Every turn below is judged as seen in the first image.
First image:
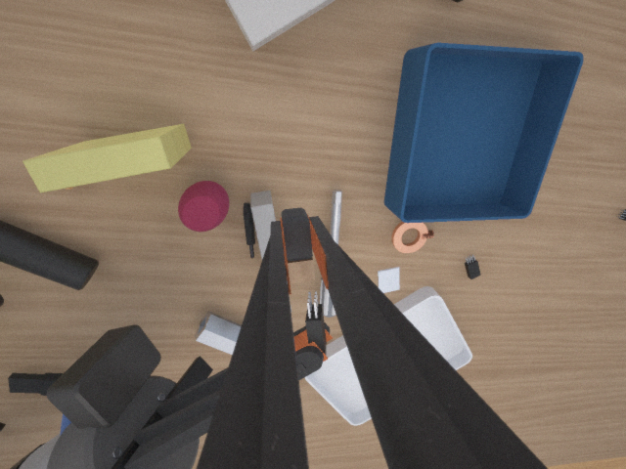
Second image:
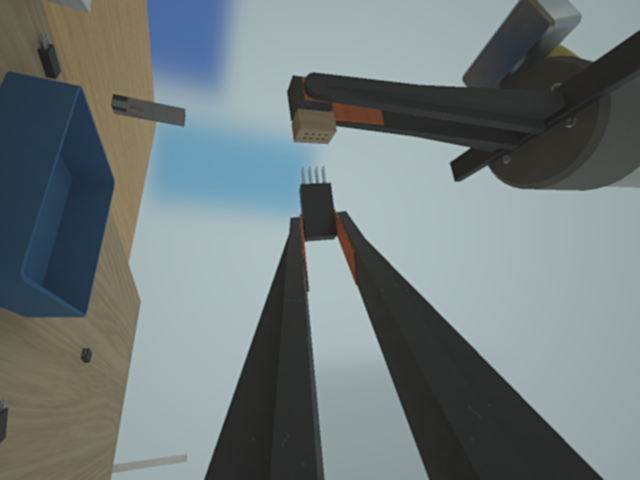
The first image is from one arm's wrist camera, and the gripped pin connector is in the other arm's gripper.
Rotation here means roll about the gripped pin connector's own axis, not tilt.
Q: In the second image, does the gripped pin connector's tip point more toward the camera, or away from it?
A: Away
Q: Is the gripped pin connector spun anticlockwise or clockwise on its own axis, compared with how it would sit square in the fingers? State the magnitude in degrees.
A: Anticlockwise, 8°
